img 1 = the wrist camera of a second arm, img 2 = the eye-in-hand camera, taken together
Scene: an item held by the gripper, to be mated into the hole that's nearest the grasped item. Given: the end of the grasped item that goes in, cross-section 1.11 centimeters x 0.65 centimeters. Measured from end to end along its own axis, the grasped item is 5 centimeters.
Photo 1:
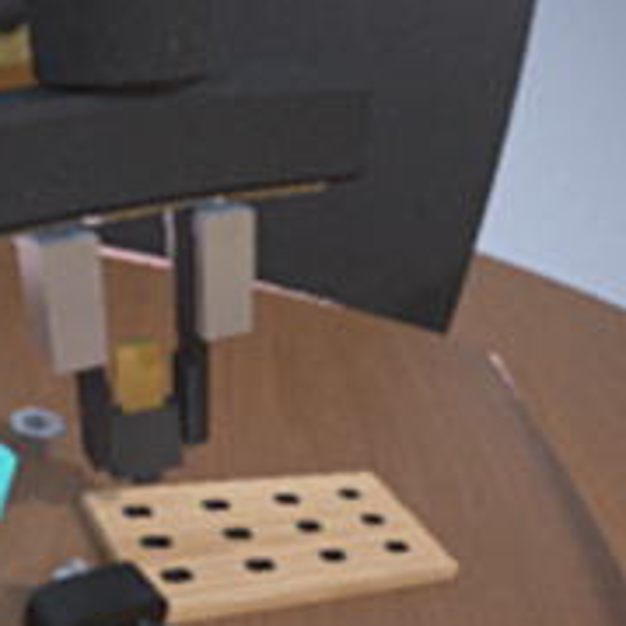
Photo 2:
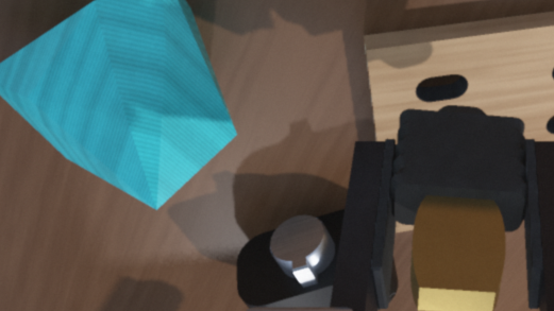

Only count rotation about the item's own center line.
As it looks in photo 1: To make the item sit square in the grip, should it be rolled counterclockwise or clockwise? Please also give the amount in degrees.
Counterclockwise, 5.7 degrees
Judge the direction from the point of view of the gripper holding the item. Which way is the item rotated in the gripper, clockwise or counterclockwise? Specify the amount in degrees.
Clockwise, 5.7 degrees
